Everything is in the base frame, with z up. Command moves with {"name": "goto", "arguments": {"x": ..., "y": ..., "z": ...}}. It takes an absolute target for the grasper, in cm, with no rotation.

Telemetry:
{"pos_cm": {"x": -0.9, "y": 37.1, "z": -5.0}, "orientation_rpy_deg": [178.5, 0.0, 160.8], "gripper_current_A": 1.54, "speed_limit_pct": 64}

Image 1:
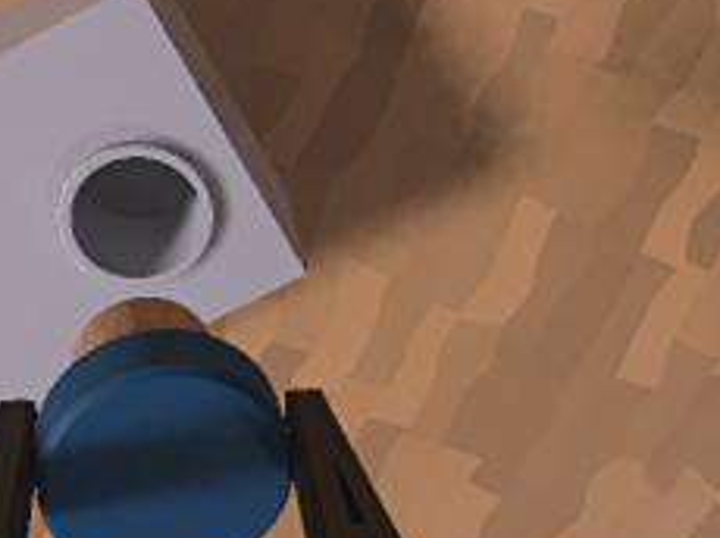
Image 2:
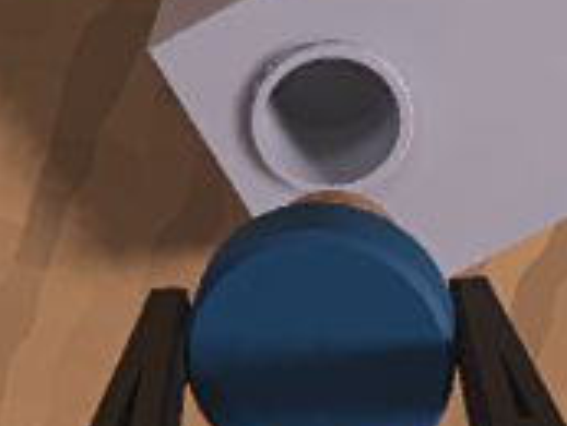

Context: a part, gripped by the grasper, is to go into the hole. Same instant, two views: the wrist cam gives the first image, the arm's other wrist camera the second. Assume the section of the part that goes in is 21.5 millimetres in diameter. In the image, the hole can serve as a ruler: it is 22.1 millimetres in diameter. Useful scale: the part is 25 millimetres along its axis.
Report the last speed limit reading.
64%
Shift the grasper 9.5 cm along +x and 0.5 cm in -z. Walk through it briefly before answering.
Now at {"x": -0.9, "y": 37.1, "z": -5.0}
Move by {"x": 9.5, "y": 0.0, "z": -0.5}
x: -0.9 + 9.5 = 8.6
y: 37.1 + 0.0 = 37.1
z: -5.0 - 0.5 = -5.5
Answer: {"name": "goto", "arguments": {"x": 8.6, "y": 37.1, "z": -5.5}}
